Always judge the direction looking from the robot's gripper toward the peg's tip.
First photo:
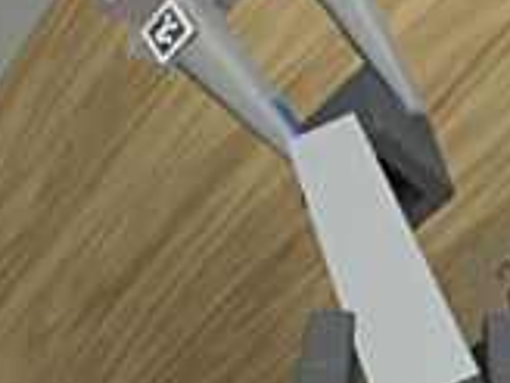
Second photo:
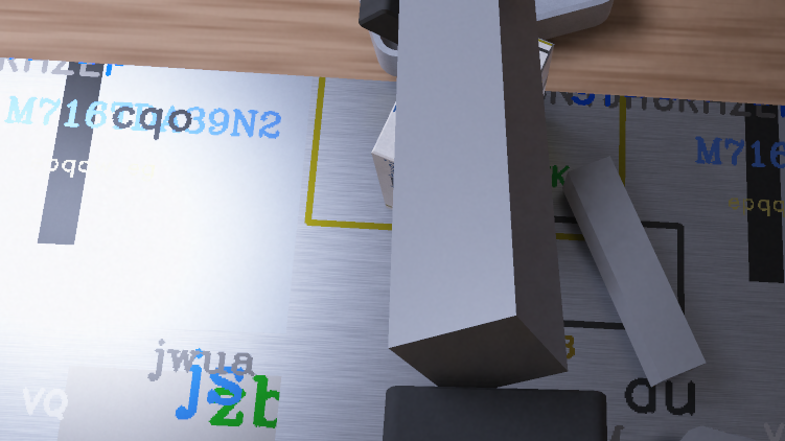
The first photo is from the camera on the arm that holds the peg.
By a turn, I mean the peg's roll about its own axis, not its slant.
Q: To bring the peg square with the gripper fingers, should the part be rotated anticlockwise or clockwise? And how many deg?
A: clockwise, 18 deg
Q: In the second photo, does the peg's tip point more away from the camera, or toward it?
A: toward
